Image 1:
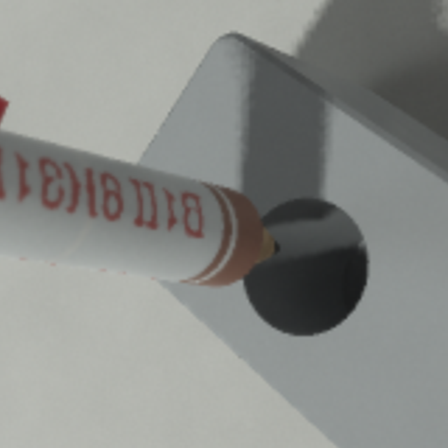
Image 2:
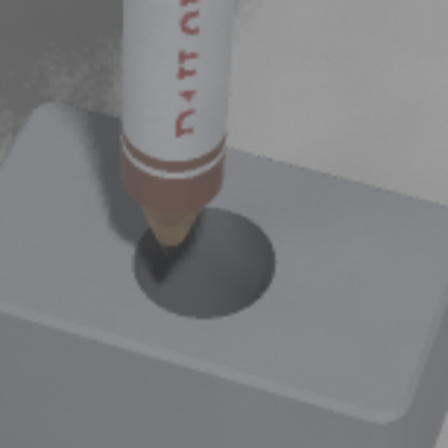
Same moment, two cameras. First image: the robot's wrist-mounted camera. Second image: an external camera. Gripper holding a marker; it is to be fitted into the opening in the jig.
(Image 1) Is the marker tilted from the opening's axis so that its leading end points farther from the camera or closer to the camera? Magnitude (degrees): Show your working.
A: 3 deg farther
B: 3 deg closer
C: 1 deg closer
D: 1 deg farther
Leading end at (275, 248)
50 mm back along its center line: (101, 213)
If it were straight, that would be at (89, 208)
The difference has a component of 12.9 px closer to the camera
At about 5.77 px/mm, that's 12.9 / 5.77 = 2.2 mm
Its rear end leans asin(2.2 / 50) = 3° that way, so its leading end points farther from the camera
Final answer: A
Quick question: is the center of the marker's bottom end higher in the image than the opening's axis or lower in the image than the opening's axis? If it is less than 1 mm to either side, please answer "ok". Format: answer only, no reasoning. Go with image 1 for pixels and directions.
higher
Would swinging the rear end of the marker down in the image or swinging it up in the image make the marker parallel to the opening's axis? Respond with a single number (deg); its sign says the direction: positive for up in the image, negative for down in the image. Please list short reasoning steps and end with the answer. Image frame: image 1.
Leading end at (275, 248)
50 mm back along its center line: (101, 213)
If it were straight, that would be at (89, 208)
The difference has a component of 3.1 px down in the image
At about 7.31 px/mm, that's 3.1 / 7.31 = 0.4 mm
Its rear end leans asin(0.4 / 50) = 0° that way
Final answer: 0
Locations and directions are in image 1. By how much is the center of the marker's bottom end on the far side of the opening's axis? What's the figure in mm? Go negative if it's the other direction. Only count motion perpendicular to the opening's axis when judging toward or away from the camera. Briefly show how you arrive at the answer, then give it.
Image 1: leading end at (275, 248), opening at (303, 266)
Image 2: leading end at (169, 253), opening at (204, 261)
Let g be the gap along the axis, d the offset away from image 1's camera, and s the offset downward in image 1
s ≈ -2.0 mm
In image 1 it looks 4.8 mm out along the axis: 0.49 g + 0.87 d + 0.01 s = 4.8
In image 2 it looks 1.3 mm out along the axis: 0.63 g - 0.06 d - 0.78 s = 1.3
Solving: g = 0.1 mm, d = 5.5 mm
Final answer: 5.5
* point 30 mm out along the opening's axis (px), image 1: (200, 245)
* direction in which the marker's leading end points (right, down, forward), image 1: [0.67, 0.14, 0.73]
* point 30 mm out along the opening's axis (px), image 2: (202, 132)
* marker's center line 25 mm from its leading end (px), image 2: (173, 148)
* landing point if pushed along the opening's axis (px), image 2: (169, 254)
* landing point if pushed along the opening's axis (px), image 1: (276, 248)
